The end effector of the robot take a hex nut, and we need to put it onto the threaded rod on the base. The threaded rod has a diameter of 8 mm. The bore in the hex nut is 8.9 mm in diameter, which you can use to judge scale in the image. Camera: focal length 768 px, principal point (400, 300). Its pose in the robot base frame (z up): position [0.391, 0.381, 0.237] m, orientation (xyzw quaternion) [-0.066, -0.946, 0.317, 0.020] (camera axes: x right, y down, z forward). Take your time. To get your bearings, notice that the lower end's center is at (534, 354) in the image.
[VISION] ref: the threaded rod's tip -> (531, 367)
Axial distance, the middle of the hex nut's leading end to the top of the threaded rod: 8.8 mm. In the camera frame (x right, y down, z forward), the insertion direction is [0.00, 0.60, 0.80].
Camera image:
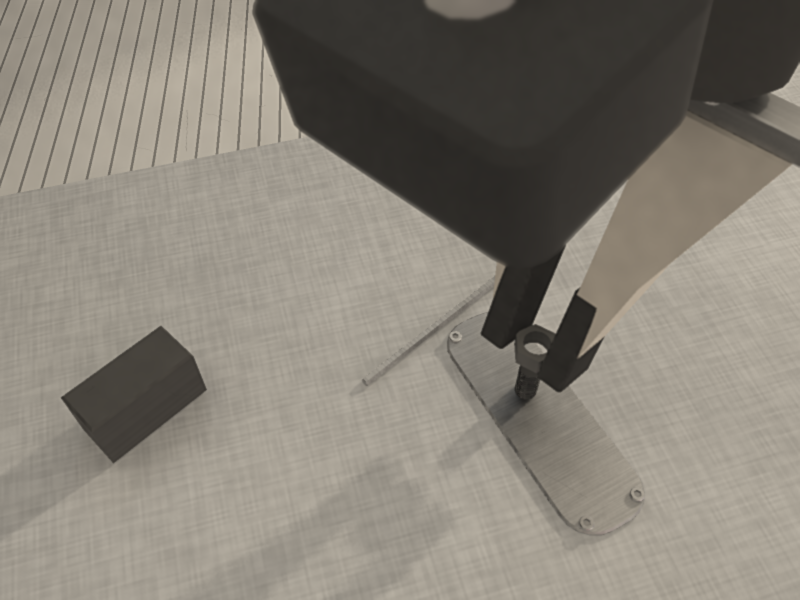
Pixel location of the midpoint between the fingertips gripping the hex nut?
(533, 351)
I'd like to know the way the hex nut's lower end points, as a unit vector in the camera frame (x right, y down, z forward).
[0.00, 0.60, 0.80]
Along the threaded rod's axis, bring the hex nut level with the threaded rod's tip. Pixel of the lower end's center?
(530, 368)
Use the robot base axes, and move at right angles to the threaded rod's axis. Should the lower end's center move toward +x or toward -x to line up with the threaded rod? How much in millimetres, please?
-x, 0.2 mm
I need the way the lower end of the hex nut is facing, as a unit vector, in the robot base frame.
[0.00, 0.00, -1.00]
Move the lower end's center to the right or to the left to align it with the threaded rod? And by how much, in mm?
right, 0.1 mm
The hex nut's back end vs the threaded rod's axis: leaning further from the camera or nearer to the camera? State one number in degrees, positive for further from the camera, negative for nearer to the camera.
0
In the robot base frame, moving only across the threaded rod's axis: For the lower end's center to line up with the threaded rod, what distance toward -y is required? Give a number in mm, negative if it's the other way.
0.2
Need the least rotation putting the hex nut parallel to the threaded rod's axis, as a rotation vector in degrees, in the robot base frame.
[0, 0, 0]
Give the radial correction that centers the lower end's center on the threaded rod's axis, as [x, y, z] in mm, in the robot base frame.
[-0.2, -0.2, 0.0]
